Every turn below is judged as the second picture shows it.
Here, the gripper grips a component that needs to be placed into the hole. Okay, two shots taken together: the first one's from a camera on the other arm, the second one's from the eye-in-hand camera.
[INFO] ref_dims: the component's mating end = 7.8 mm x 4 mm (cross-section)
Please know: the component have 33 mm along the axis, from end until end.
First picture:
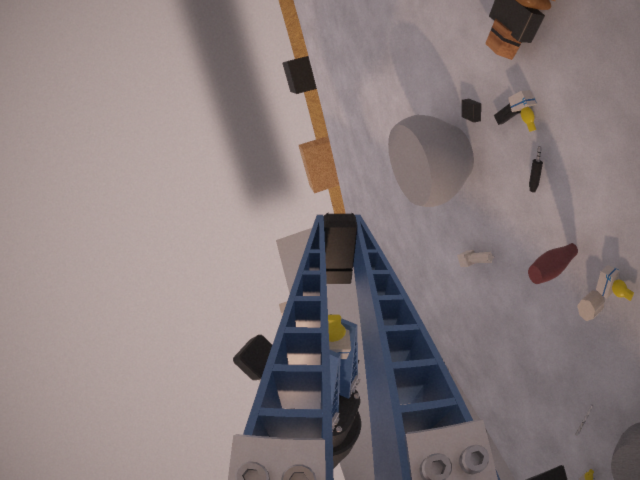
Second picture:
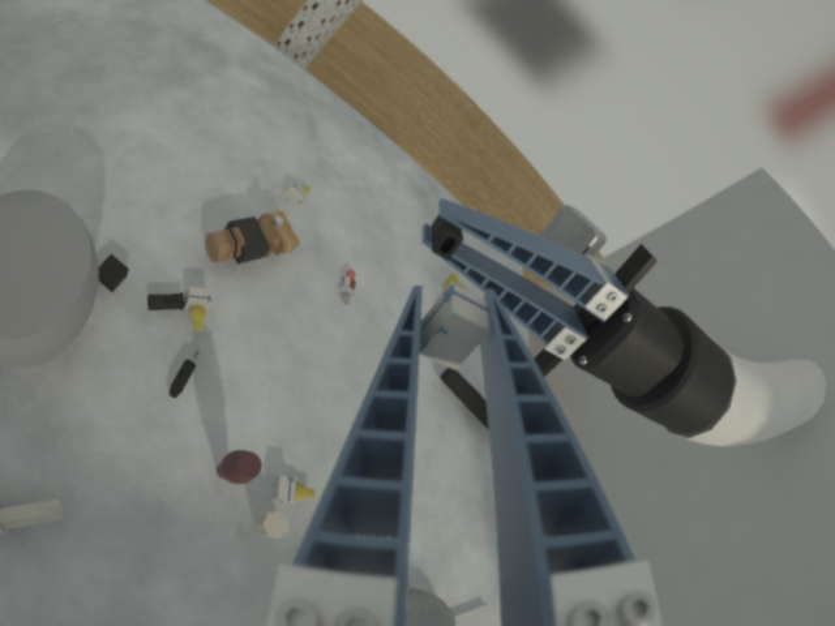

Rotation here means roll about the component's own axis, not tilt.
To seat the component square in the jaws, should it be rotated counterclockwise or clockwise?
Counterclockwise
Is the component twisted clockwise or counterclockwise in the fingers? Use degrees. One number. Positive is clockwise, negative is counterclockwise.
28.7
